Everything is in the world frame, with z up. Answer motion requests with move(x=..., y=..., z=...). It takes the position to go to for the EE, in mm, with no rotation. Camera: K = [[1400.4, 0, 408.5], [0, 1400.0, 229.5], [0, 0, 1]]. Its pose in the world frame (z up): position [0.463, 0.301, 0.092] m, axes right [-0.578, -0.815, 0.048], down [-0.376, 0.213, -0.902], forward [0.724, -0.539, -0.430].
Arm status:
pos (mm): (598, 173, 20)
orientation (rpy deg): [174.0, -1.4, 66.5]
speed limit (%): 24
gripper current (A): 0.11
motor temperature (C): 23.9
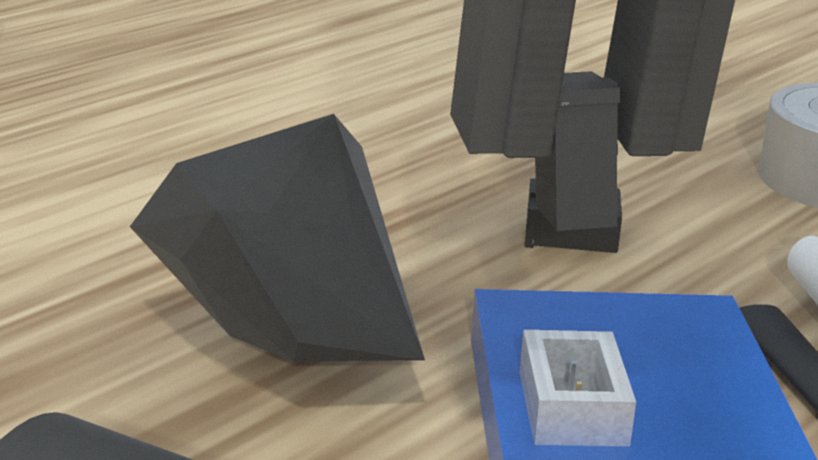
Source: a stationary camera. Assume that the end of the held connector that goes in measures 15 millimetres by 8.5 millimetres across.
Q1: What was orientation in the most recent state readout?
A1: [174.0, -1.4, 66.5]
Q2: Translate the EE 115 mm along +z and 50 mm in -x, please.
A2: move(x=548, y=173, z=135)
